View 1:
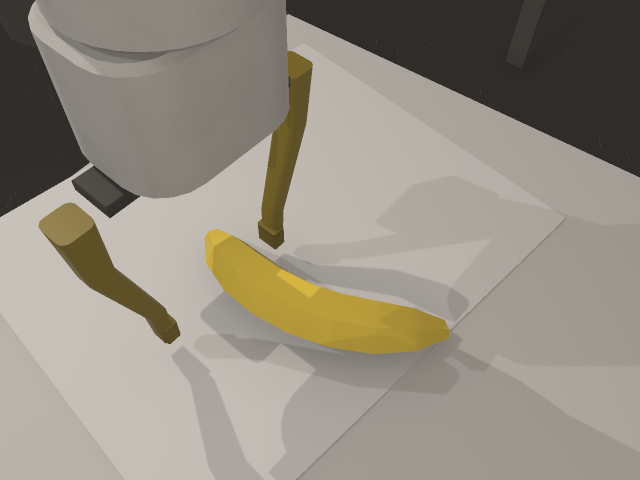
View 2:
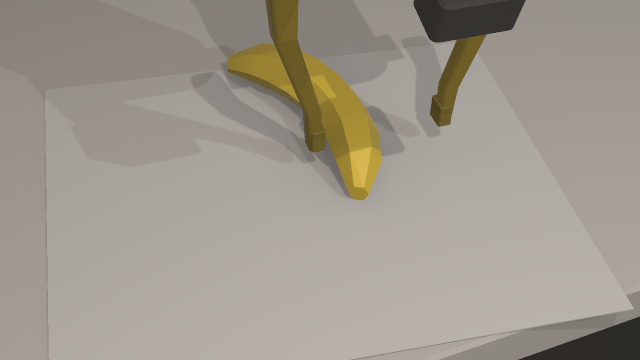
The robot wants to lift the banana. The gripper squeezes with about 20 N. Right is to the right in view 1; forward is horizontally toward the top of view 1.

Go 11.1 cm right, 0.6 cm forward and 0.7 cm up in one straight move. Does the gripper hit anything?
Yes
